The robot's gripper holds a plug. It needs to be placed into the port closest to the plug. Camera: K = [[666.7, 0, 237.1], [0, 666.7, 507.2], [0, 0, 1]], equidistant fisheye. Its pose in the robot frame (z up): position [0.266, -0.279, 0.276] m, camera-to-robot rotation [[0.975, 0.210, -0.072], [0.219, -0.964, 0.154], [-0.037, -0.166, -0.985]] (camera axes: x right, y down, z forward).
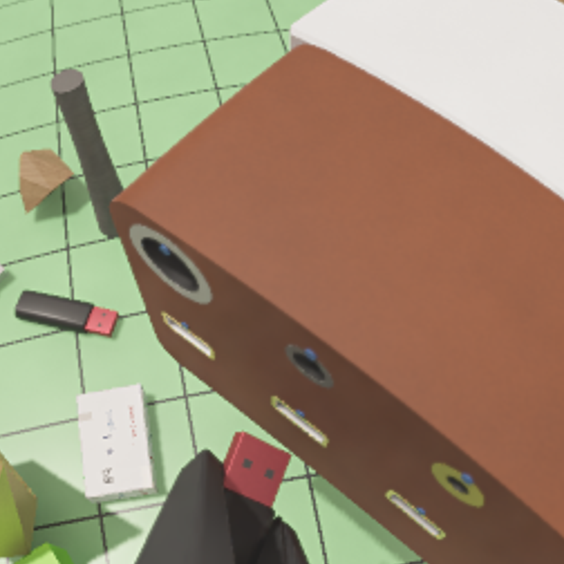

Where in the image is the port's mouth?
(299, 421)
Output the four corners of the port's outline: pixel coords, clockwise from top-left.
(276, 398), (324, 436), (322, 443), (275, 406)
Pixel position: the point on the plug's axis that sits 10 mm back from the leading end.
(246, 488)
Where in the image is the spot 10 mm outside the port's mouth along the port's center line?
(268, 457)
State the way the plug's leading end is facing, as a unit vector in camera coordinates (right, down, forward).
[0.36, -0.93, 0.09]
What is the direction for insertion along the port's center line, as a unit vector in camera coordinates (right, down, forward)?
[0.64, -0.76, 0.10]
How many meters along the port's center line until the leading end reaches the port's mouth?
0.008 m
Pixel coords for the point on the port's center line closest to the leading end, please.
(274, 449)
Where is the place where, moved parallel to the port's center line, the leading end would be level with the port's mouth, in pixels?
(288, 414)
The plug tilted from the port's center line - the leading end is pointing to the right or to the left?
Left
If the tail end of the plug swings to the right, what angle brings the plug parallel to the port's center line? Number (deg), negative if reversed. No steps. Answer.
-19
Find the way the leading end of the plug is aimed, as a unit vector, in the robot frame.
[0.15, 0.99, 0.06]
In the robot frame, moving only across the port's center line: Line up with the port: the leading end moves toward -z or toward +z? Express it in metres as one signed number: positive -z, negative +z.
-0.001
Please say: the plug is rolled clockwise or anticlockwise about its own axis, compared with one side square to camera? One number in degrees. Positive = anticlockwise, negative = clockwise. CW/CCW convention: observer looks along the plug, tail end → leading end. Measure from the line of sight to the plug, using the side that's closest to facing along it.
-23
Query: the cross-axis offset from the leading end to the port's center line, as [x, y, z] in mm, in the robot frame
[2.6, -1.3, 1.5]
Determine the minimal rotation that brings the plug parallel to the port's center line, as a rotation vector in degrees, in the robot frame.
[-3, 2, -19]
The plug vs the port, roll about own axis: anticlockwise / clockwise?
Clockwise
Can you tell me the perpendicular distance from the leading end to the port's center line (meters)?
0.003
